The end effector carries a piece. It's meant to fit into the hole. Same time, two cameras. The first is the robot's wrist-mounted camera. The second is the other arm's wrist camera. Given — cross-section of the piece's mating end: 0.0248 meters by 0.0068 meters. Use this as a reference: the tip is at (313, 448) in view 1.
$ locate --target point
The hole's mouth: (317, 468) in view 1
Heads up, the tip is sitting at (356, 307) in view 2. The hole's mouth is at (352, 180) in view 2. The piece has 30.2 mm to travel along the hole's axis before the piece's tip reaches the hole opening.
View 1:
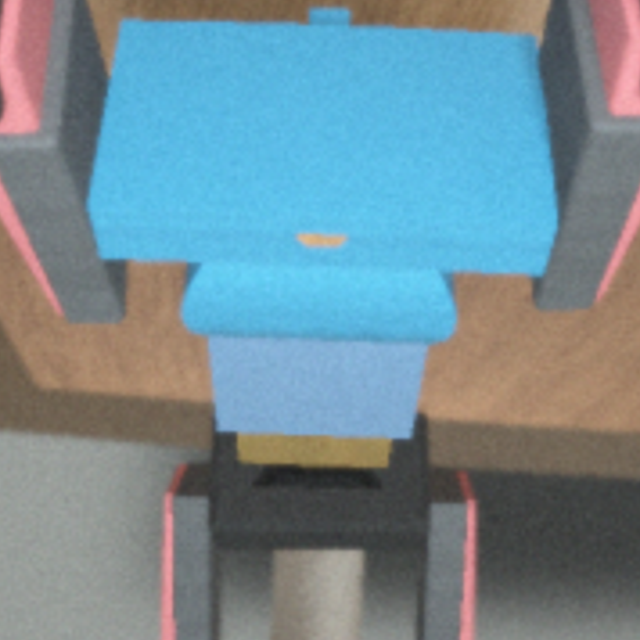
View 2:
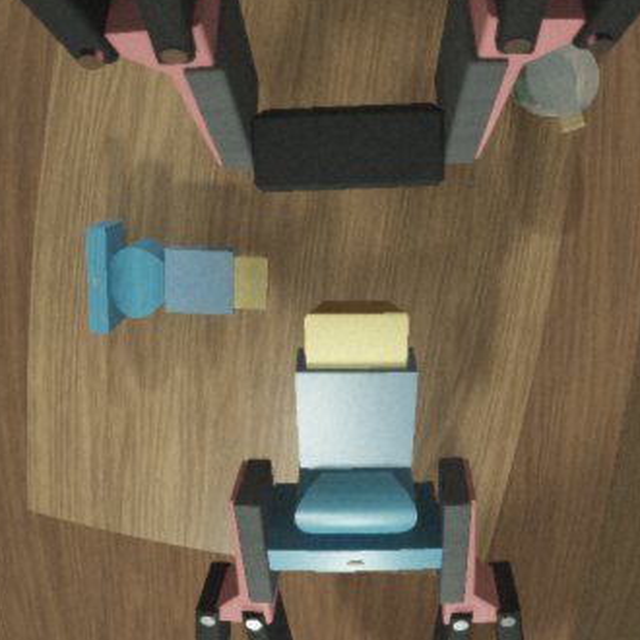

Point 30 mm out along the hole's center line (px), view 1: (313, 415)
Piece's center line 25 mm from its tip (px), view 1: (316, 374)
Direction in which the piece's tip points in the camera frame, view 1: [-0.01, 0.55, 0.84]
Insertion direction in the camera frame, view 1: [0.03, 0.43, 0.90]
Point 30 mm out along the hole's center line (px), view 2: (356, 297)
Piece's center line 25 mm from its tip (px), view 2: (356, 389)
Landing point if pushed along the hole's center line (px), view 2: (351, 185)
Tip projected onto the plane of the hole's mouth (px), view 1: (317, 497)
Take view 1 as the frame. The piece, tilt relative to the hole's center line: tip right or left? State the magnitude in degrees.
Left, 3°
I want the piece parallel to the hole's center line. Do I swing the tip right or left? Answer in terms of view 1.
Right
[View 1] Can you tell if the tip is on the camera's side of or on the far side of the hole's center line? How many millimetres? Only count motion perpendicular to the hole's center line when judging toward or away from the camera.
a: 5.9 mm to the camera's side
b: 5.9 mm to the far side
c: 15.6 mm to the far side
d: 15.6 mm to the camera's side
a
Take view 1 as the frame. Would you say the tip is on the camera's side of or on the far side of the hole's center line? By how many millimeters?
Camera's side, 5.9 mm
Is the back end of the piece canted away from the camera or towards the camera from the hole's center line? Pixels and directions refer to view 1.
Away
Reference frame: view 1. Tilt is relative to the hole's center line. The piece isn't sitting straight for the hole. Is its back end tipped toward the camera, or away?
Away
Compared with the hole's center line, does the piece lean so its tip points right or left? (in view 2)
Right
